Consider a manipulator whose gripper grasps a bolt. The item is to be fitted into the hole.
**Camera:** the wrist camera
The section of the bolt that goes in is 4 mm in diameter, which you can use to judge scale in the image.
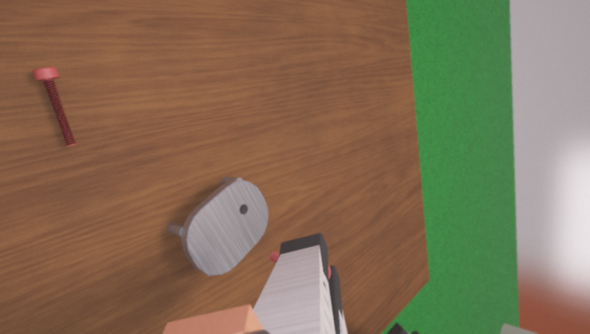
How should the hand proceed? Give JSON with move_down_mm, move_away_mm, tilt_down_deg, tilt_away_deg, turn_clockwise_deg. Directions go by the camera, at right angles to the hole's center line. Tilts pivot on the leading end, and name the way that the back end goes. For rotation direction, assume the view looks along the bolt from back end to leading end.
{"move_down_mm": -17.2, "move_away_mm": 6.4, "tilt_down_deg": -1, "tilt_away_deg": 2, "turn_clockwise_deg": 0}
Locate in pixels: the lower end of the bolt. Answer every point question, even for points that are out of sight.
[272, 256]
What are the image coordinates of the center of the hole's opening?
[243, 209]
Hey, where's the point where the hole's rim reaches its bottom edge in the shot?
[242, 214]
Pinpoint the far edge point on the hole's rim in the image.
[247, 210]
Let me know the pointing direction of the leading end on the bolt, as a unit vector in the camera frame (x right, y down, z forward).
[-0.69, -0.05, 0.73]
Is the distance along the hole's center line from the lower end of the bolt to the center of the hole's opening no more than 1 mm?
no
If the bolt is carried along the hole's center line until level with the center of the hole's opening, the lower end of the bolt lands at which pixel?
[224, 242]
